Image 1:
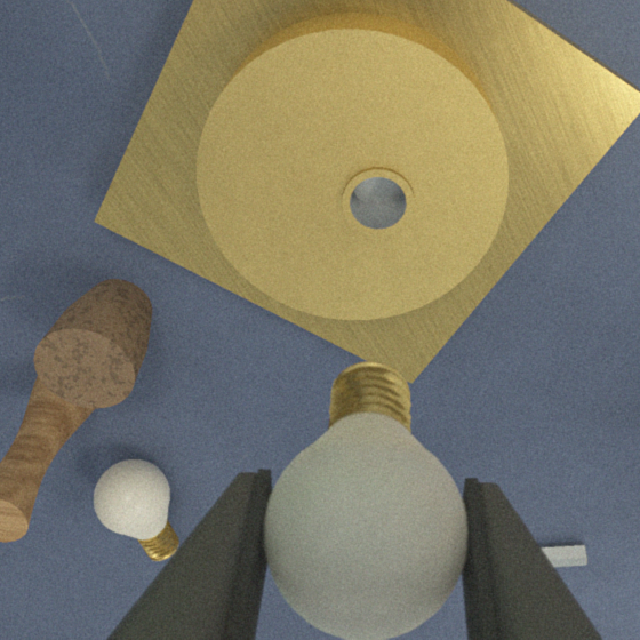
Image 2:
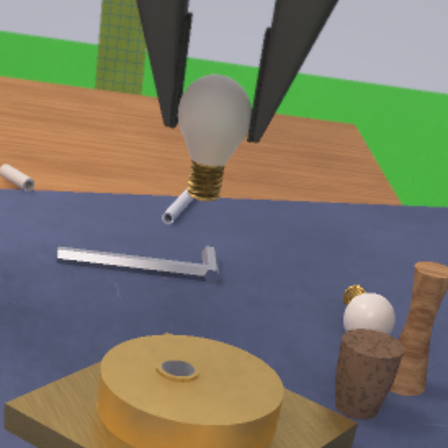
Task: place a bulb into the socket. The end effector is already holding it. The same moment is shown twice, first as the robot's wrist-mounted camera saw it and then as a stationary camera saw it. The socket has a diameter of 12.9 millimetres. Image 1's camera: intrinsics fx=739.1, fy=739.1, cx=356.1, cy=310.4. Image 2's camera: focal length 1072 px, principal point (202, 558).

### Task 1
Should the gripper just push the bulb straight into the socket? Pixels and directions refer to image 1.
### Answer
Yes. It's lined up and straight, so guide it straight in.
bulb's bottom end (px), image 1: (370, 390)
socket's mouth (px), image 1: (378, 203)
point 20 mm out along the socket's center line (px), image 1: (376, 245)
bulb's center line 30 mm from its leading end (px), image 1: (364, 553)
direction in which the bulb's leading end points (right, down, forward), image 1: [0.04, -0.55, 0.84]
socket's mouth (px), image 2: (178, 368)
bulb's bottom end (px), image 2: (203, 195)
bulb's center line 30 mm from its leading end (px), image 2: (216, 104)
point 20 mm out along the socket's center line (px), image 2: (185, 319)
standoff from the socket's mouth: 66 mm
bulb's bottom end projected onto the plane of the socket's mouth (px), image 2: (178, 368)
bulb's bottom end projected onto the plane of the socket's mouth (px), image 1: (378, 203)
